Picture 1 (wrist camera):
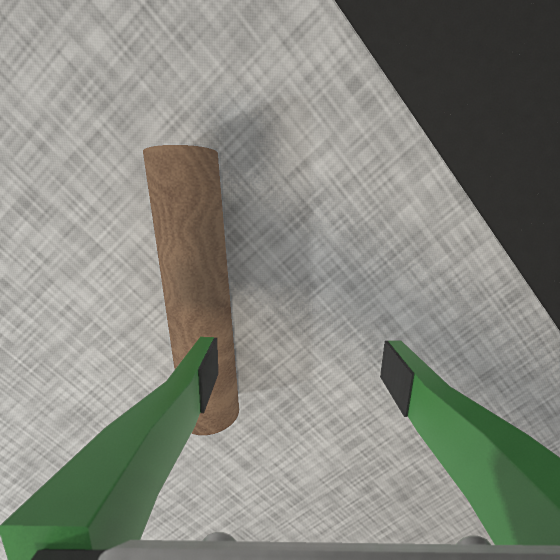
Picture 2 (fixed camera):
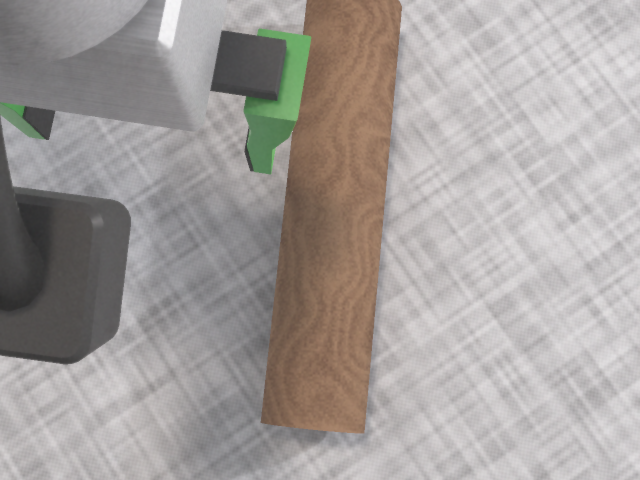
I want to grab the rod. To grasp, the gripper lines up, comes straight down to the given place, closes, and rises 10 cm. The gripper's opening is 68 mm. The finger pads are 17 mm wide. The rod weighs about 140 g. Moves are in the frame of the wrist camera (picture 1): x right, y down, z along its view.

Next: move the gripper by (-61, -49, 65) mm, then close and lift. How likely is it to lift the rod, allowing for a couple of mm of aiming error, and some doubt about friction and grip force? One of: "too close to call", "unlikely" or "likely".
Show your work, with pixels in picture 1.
Open fingertips: (145, 252) and (250, 254)
Their height above the table: 17 mm
Way in: clear.
The fingers overlap it by 24 mm from their tips.
Width at the pads: 41 mm
Once gripped, the pads press on it head-on.
Weight: about 140 g
Center of mass: (198, 298), 30 mm horizontally from the middle of where it's gripped
The pads can hold that.
Answer: likely

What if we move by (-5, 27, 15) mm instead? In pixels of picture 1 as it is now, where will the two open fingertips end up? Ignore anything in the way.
(214, 406) and (360, 408)

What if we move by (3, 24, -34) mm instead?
(203, 468) and (436, 472)

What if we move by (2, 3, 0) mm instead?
(221, 363) and (385, 366)

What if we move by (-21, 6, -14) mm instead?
(151, 381) and (337, 384)
